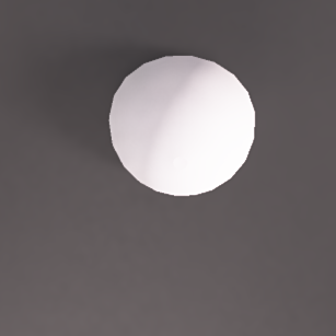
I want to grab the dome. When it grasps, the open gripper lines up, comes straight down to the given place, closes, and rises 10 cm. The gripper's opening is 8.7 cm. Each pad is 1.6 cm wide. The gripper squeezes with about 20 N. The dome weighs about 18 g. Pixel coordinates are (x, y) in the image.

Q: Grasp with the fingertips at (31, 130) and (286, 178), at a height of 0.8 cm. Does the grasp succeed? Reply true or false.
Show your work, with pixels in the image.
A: Way in: clear.
The fingers overlap it by 1.7 cm from their tips.
Width at the pads: 4.5 cm
Once gripped, the pads press on it about 20° from head-on.
Weight: about 18 g
Center of mass: (181, 137), 0.9 cm horizontally from the middle of where it's gripped
The pads can hold that.
Answer: true
